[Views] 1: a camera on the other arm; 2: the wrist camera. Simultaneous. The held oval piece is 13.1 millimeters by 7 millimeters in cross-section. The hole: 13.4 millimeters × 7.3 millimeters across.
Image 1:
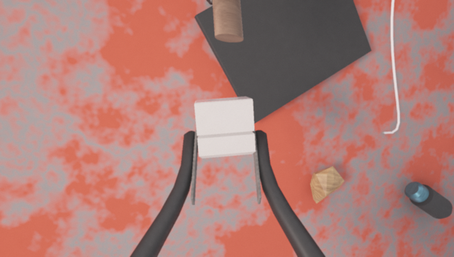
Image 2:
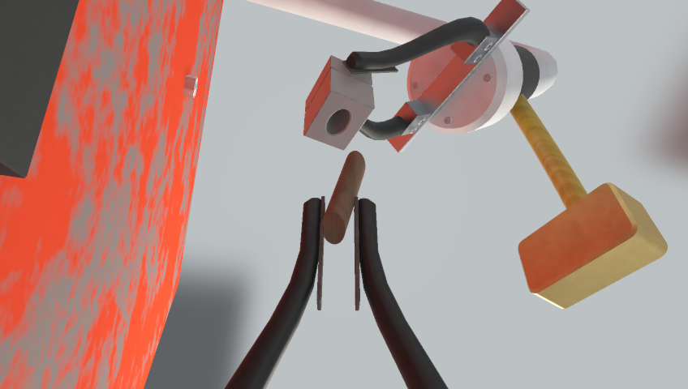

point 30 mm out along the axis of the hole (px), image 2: [338, 181]
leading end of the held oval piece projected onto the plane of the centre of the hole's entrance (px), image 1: [233, 99]
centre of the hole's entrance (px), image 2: [338, 122]
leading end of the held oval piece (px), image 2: [355, 166]
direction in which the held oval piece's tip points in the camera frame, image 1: [0.07, 0.99, -0.12]
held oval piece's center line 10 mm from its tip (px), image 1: [227, 15]
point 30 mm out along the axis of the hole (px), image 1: [217, 28]
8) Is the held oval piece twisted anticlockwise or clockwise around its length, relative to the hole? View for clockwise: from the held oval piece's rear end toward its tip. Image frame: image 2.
anticlockwise
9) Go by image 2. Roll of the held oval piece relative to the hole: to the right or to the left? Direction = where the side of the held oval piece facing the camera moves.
left
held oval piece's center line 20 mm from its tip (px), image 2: [341, 205]
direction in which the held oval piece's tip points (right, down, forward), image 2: [0.23, -0.64, 0.74]
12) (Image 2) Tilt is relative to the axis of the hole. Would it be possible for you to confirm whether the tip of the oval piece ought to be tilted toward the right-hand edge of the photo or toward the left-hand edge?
It ought to be tilted toward the left-hand edge.
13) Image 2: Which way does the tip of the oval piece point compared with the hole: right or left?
Right
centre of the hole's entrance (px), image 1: [222, 99]
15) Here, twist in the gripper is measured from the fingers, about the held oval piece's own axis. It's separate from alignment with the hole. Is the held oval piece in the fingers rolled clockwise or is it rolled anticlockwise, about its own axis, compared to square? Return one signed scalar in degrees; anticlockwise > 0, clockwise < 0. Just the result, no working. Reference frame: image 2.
-0.9
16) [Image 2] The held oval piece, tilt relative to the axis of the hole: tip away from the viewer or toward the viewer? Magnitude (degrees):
8.9° away
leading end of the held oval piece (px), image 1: [229, 38]
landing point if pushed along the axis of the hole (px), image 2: [353, 118]
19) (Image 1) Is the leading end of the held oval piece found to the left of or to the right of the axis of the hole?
right
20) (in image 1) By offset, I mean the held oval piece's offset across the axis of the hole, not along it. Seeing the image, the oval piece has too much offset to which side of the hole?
The right
